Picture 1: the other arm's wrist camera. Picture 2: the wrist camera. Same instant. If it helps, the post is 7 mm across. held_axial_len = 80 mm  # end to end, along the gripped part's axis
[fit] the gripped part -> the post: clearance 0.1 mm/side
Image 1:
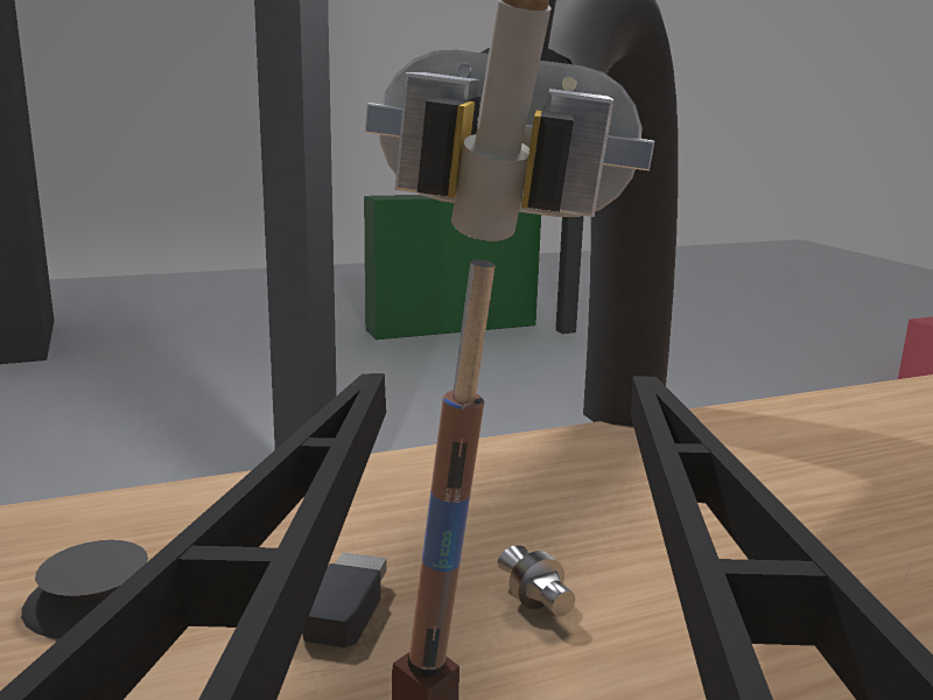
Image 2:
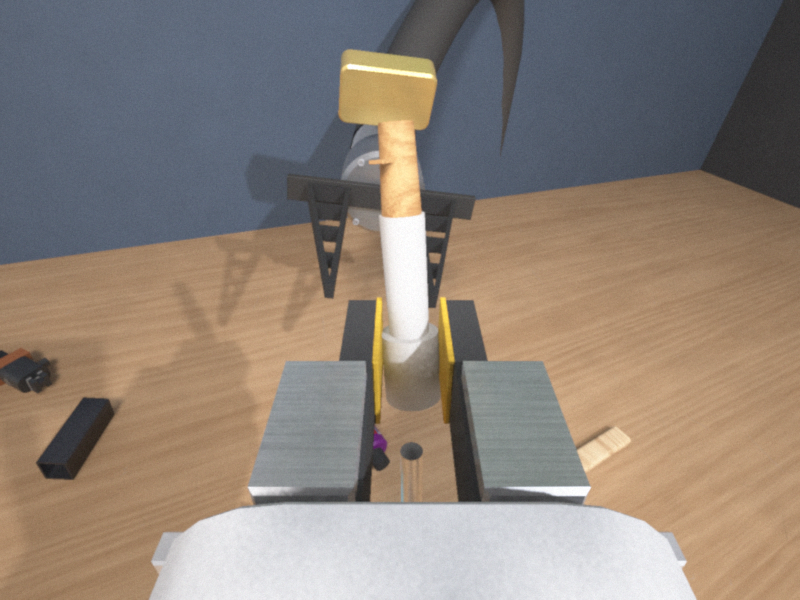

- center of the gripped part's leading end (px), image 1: (483, 225)
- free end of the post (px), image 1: (482, 263)
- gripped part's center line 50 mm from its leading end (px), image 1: (518, 33)
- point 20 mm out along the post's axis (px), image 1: (492, 193)
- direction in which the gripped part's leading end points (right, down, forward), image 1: [-0.16, 0.81, 0.57]
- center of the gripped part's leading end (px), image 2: (413, 396)
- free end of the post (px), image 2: (411, 451)
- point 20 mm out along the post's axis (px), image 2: (411, 403)
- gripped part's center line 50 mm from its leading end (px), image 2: (403, 238)
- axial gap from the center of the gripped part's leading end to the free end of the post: 13 mm
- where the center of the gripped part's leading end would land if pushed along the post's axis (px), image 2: (413, 426)
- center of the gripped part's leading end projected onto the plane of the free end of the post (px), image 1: (476, 272)
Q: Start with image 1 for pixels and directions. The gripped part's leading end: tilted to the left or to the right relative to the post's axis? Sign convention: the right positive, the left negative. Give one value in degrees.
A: -2
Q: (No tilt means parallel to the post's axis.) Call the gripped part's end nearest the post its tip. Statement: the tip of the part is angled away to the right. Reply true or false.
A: false
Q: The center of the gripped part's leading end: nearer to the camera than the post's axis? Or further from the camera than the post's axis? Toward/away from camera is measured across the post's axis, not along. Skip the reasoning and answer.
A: nearer
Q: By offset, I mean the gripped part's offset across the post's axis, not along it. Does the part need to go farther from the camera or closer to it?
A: Farther from the camera, by 10 mm.
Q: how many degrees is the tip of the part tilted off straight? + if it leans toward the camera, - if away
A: -12°
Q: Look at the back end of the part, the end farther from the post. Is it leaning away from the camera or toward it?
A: Toward it
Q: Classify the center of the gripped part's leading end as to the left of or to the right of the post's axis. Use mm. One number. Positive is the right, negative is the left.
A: -1
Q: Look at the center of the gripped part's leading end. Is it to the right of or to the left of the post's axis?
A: left
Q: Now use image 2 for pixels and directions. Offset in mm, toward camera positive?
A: -10 mm
